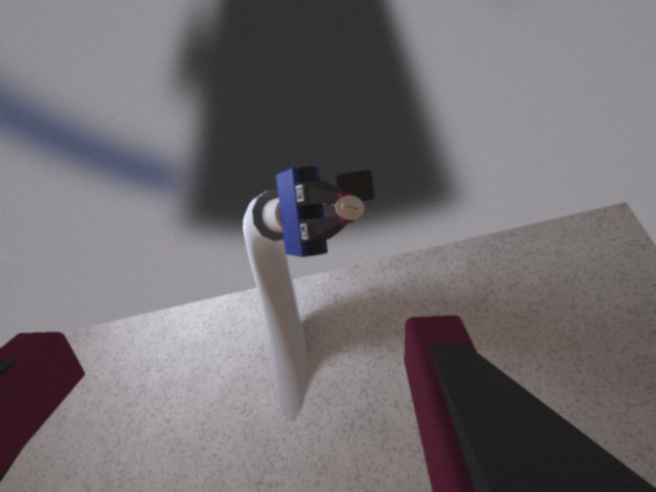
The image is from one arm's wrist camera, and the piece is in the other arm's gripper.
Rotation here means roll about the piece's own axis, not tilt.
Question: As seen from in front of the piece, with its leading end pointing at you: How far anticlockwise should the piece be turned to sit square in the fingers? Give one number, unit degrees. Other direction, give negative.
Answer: 18

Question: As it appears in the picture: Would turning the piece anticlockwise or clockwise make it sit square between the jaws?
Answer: anticlockwise
